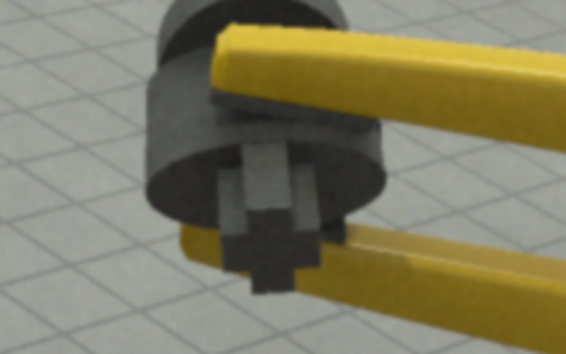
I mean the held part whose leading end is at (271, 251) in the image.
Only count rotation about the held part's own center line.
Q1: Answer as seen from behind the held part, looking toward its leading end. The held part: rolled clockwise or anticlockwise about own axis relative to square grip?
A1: clockwise

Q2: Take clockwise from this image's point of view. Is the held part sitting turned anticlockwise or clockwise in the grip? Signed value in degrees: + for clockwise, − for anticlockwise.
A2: -14

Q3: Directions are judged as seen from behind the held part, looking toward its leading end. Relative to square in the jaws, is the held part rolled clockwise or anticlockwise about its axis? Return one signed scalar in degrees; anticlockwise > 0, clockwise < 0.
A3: -14
